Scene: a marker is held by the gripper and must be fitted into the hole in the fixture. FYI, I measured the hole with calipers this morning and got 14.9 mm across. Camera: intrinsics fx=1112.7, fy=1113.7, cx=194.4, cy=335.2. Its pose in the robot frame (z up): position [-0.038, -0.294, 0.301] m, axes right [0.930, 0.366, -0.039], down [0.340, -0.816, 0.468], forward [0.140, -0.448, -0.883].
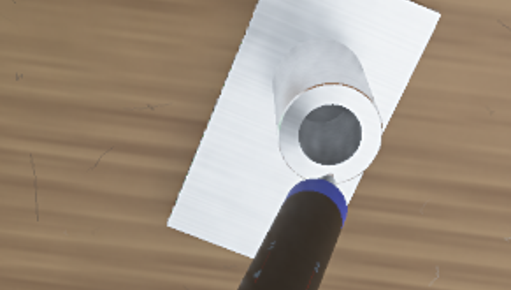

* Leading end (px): (330, 175)
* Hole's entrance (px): (330, 135)
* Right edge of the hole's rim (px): (361, 127)
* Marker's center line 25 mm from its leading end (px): (311, 218)
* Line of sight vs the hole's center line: 18°
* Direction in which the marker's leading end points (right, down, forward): [0.26, -0.48, 0.84]
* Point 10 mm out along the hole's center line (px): (333, 149)
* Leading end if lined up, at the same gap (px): (333, 150)
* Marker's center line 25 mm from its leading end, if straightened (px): (339, 216)
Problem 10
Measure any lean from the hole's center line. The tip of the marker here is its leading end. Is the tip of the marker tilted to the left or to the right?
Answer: The tip is tilted to the right.
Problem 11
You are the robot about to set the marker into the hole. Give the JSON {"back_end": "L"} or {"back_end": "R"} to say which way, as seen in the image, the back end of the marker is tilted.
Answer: {"back_end": "L"}
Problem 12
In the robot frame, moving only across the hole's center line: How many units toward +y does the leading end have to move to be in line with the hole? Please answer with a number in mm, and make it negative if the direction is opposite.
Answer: +6
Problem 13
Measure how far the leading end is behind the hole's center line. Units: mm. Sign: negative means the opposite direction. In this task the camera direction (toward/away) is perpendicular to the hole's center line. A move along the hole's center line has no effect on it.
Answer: +6
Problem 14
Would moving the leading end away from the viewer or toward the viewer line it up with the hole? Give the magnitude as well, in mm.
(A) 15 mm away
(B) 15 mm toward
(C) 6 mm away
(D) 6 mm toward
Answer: D
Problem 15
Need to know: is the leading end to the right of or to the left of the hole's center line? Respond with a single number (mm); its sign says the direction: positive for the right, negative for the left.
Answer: -2
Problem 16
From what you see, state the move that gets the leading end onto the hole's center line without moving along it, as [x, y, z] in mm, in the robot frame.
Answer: [-1.9, 5.7, 0.0]
